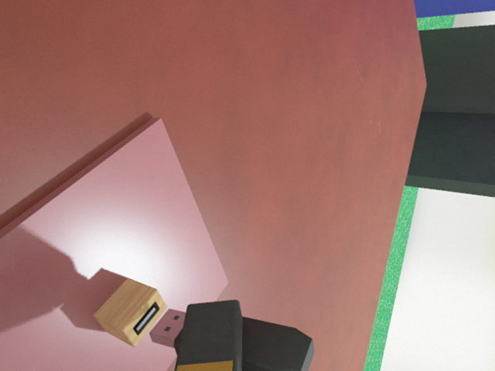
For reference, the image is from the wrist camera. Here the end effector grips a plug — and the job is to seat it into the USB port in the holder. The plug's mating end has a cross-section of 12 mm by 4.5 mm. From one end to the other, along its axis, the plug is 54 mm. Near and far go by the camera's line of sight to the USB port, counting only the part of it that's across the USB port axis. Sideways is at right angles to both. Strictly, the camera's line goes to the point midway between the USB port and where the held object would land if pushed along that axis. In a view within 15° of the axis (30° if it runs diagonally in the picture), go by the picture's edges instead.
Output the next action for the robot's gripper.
Swing the plug's tail end 8 deg down in the image and 3 deg closer to the camera, pivoting on its tip. Roll it 11 deg counterclockwise, as seen from its tail end. Then guide it straight in.
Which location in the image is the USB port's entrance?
(146,318)
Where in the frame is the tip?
(160,324)
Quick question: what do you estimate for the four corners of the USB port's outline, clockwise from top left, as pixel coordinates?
(155,300), (160,308), (137,336), (132,328)
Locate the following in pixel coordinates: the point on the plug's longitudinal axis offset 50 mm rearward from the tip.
(295,359)
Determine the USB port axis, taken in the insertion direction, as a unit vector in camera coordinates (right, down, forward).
[-0.83, -0.14, 0.54]
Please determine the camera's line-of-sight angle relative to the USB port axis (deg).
49 deg
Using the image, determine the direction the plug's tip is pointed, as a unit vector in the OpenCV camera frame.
[-0.90, -0.04, 0.44]
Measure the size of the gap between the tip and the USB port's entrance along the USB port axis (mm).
7 mm
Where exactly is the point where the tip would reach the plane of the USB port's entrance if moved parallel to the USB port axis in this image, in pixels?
(146,318)
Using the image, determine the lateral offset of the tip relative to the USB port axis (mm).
0 mm
